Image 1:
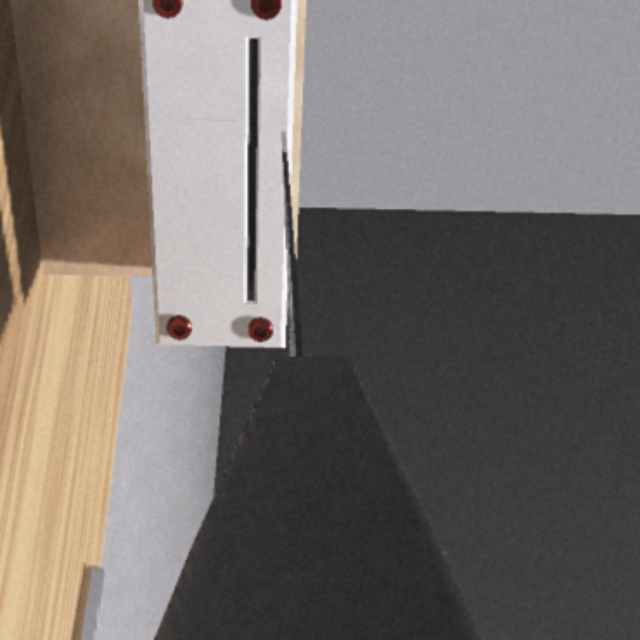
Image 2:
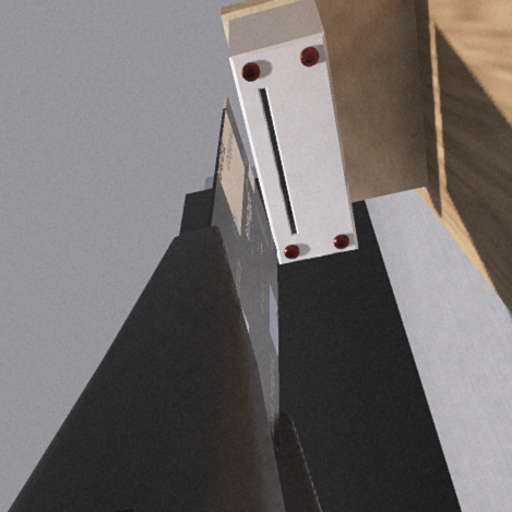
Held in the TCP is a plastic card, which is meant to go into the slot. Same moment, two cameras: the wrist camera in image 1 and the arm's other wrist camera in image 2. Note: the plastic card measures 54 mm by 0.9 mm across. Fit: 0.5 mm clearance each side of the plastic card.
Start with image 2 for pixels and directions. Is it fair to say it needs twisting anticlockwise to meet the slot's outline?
No
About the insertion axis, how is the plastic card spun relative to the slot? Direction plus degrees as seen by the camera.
CCW 4°
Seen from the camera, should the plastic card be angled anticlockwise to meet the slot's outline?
No
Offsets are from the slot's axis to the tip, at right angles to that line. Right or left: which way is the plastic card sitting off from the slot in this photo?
left
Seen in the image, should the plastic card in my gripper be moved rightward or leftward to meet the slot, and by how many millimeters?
Rightward, 9 mm
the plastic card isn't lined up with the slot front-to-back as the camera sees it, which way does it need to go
back, away from the camera
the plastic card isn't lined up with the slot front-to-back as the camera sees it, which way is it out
forward, toward the camera
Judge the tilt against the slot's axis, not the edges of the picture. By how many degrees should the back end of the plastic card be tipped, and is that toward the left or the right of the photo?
3°, toward the right.
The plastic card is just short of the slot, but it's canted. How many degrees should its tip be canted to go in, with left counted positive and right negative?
+3°
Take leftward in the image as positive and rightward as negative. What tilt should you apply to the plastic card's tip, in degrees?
3°
